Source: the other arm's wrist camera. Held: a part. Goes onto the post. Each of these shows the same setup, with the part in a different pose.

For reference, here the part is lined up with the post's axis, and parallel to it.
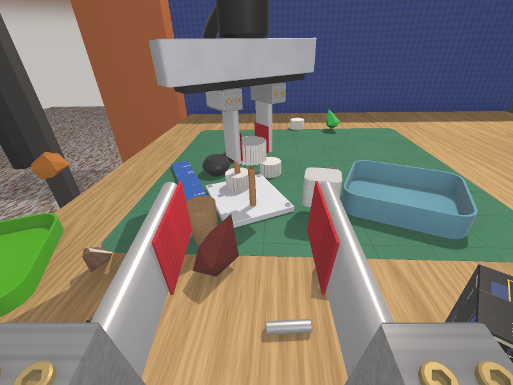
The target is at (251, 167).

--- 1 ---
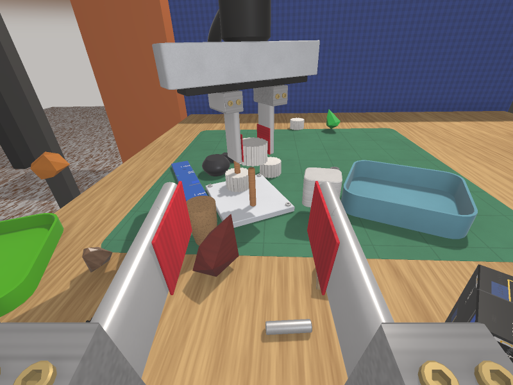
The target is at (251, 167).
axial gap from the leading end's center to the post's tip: 7.7 mm

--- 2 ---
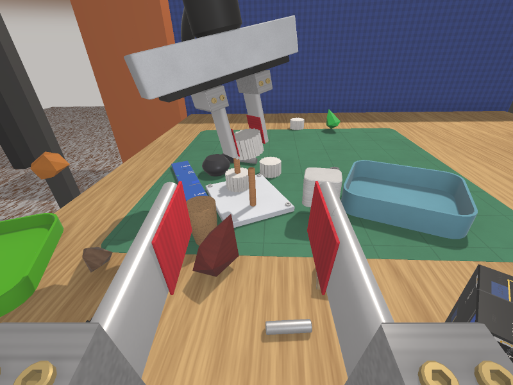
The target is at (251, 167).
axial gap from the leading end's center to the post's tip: 16.1 mm

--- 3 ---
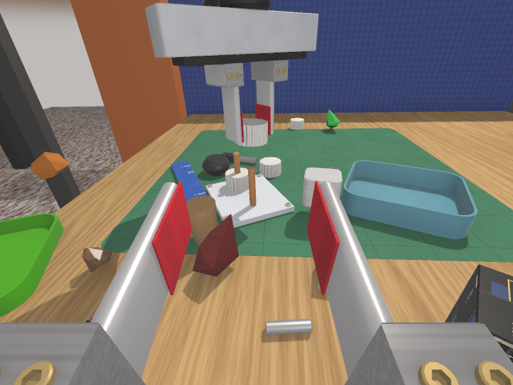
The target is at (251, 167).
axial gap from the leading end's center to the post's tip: 28.7 mm

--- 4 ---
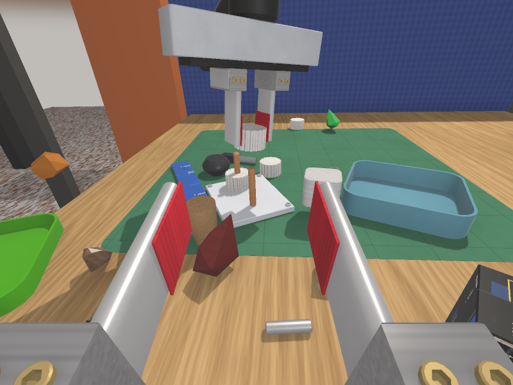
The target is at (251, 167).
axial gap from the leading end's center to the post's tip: 22.5 mm

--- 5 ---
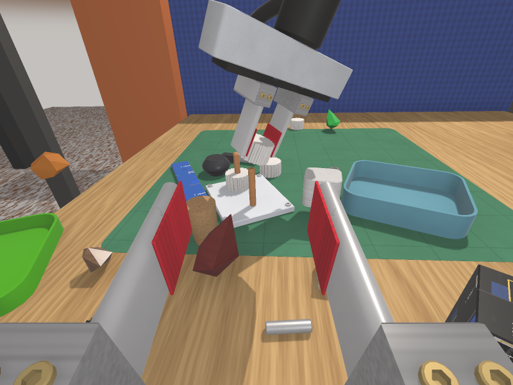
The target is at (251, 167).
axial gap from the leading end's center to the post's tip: 13.9 mm

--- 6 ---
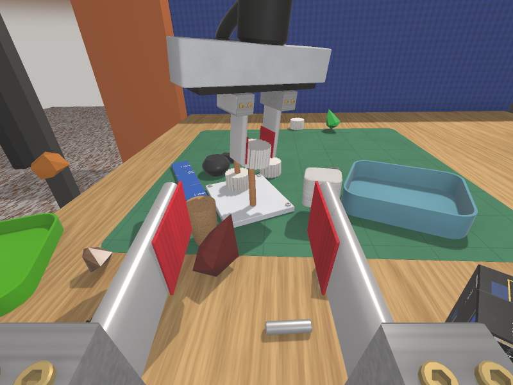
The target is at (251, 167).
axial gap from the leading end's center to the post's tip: 6.6 mm

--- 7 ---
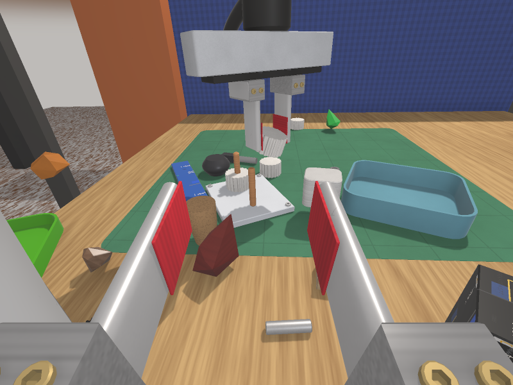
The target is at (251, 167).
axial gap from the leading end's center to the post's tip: 14.4 mm
